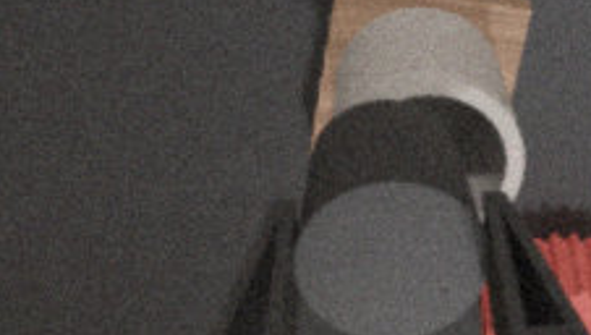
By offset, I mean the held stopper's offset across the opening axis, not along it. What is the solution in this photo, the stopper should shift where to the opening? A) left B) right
B

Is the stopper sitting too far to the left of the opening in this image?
Yes

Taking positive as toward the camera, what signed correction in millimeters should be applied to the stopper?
-2.0 mm

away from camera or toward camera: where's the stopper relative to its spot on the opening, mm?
toward camera, 2.0 mm

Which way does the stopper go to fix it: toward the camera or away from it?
Away from the camera, 2.0 mm.
